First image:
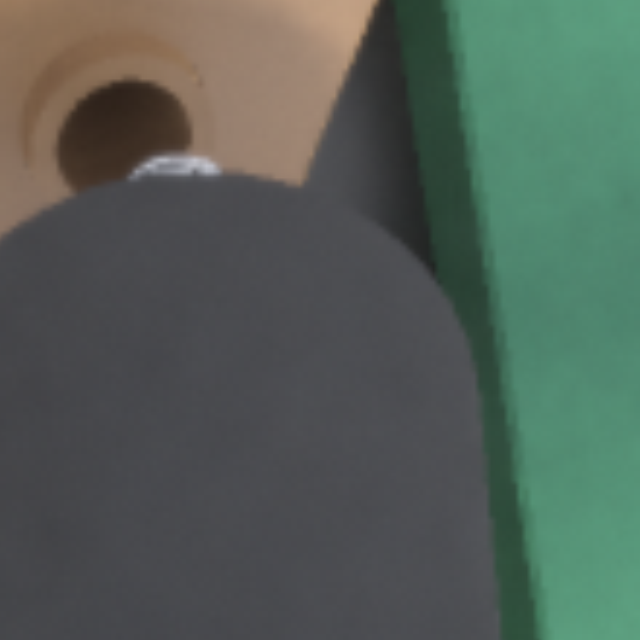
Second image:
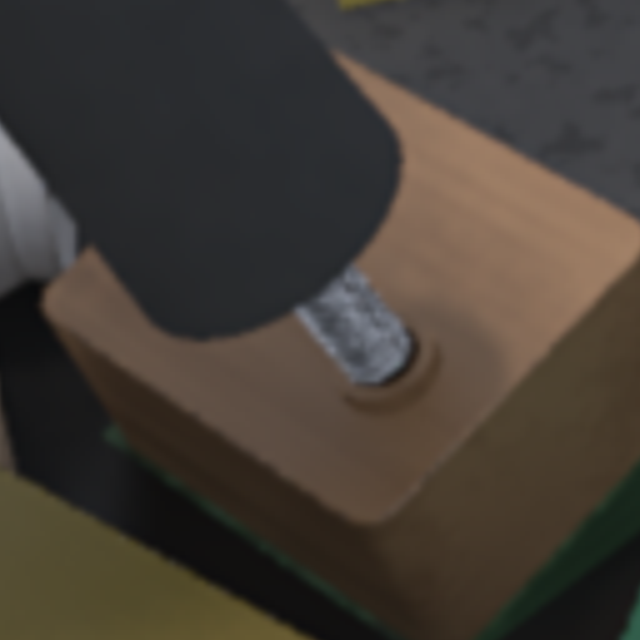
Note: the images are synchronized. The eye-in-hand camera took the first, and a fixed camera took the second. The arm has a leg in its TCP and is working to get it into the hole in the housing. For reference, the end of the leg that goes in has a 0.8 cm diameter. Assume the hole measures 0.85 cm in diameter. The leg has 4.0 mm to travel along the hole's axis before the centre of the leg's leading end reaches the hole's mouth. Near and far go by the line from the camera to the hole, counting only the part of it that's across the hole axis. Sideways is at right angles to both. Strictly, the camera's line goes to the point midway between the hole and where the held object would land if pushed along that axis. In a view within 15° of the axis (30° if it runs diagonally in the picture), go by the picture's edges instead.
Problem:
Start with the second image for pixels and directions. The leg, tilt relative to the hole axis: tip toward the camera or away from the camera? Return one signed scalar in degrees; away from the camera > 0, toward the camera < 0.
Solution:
-9

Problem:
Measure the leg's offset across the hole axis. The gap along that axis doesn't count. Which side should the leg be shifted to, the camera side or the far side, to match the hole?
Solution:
The far side, 3 mm.

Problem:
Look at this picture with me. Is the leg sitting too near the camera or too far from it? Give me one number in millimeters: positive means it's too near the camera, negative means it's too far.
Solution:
+3 mm

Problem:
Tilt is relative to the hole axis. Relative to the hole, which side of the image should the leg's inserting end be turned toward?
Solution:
Left

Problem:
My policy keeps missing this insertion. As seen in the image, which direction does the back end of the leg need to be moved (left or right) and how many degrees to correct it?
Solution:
Right, 8 degrees
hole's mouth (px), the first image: [123, 144]
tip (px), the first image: [178, 210]
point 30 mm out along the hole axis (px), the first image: [254, 420]
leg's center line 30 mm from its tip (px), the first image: [197, 501]
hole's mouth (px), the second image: [382, 356]
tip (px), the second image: [379, 356]
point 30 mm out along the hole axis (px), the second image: [289, 184]
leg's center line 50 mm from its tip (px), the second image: [131, 48]
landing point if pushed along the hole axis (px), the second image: [391, 377]
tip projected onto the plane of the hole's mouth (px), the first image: [162, 176]
